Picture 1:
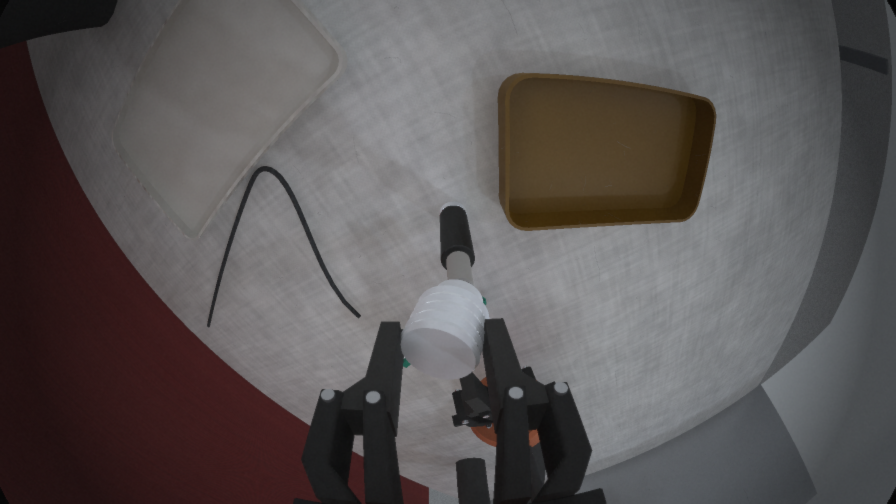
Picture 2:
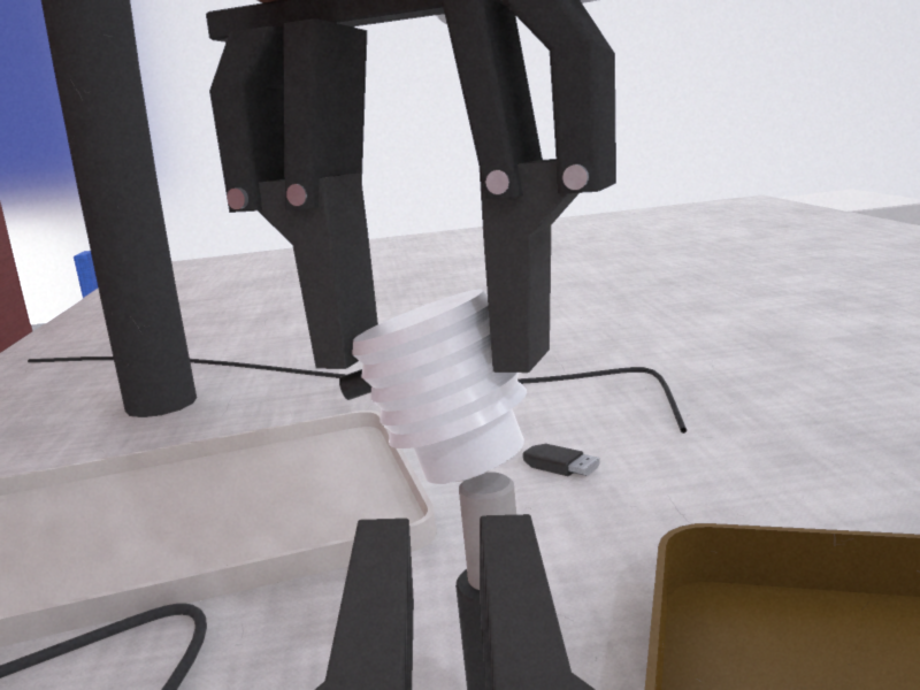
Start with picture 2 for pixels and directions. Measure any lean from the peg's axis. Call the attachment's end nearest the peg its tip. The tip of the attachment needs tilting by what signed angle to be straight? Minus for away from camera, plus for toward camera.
-7°
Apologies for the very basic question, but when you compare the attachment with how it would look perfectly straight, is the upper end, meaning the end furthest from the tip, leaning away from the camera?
Yes
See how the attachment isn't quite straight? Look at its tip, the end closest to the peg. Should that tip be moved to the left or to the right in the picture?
Left
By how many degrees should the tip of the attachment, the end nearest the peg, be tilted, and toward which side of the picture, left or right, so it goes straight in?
15° to the left
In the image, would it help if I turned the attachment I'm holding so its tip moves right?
No
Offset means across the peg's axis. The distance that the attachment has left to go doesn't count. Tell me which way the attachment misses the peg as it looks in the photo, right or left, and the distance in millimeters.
Left, 2.0 millimeters
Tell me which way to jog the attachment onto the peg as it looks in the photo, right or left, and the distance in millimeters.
Right, 2.0 millimeters
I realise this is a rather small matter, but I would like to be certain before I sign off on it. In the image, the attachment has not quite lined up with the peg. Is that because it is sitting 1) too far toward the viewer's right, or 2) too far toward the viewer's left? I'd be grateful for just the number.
2
